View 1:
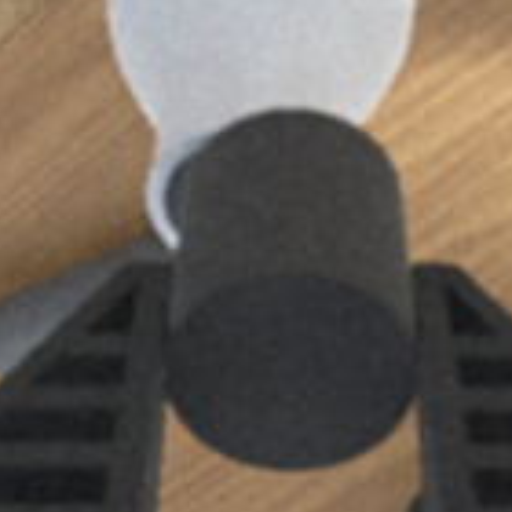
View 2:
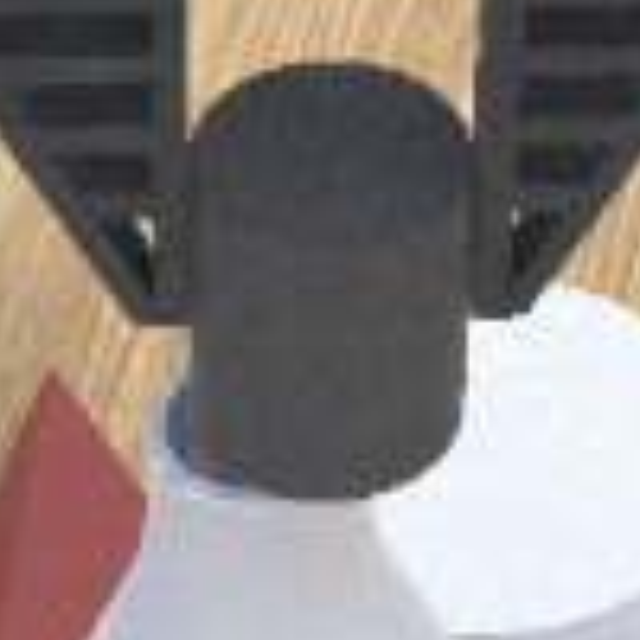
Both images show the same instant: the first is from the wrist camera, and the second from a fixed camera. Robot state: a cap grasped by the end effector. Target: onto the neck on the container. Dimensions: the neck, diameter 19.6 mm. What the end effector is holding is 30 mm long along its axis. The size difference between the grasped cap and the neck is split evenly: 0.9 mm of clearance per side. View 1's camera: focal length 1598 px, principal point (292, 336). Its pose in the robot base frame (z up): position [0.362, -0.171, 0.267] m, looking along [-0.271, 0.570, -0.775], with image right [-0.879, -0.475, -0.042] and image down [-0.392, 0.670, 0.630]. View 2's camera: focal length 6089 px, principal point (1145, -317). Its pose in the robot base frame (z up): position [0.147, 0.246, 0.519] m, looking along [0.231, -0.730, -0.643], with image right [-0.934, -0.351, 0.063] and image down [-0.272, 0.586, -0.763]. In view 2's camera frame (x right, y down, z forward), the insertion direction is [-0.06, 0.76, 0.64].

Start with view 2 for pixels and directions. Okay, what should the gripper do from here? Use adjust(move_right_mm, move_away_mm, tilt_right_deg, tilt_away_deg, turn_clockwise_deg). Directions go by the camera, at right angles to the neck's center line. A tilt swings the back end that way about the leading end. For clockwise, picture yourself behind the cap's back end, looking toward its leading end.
adjust(-6.2, -0.8, -2, -1, 0)
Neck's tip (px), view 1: (236, 204)
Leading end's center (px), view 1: (292, 203)
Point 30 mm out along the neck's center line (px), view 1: (214, 382)
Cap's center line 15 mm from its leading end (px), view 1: (291, 283)
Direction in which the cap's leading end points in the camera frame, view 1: [0.00, -0.61, 0.79]
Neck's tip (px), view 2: (256, 421)
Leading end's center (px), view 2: (326, 405)
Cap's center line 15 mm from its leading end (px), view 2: (329, 282)
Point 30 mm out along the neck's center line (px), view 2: (244, 177)
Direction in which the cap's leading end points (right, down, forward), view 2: [-0.10, 0.78, 0.62]
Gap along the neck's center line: 0.7 mm
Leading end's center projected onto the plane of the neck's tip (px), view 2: (326, 410)
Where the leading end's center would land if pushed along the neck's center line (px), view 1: (292, 199)

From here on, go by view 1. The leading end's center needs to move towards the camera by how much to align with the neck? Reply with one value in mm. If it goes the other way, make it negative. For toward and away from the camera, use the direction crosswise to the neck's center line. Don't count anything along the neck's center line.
-1.3

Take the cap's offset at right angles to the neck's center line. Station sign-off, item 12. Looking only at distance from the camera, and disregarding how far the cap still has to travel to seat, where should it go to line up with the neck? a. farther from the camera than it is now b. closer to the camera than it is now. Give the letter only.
a
